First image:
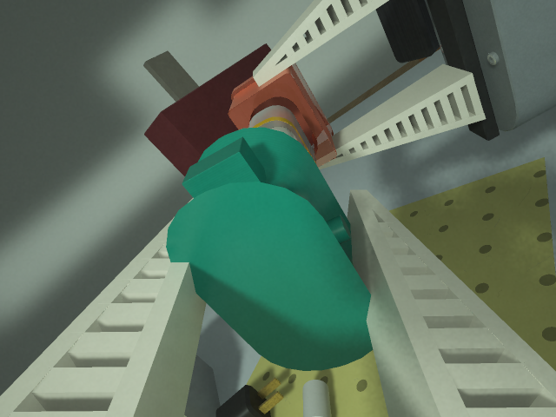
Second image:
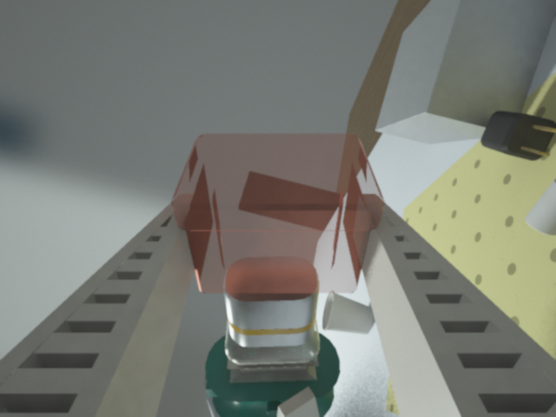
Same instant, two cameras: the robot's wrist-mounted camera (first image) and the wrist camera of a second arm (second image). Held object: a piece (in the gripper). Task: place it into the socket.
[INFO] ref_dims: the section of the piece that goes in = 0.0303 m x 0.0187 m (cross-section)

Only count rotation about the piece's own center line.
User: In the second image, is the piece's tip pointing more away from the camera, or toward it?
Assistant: Toward

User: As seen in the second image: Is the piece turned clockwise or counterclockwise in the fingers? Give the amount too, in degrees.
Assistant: 29° clockwise

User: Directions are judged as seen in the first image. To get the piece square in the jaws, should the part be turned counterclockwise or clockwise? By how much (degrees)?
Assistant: 29° clockwise

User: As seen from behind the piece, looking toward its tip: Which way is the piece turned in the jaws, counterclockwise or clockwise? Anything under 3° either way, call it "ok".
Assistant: Counterclockwise

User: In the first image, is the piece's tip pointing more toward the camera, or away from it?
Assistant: Away

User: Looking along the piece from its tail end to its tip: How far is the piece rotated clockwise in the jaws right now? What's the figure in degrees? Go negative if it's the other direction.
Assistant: -29
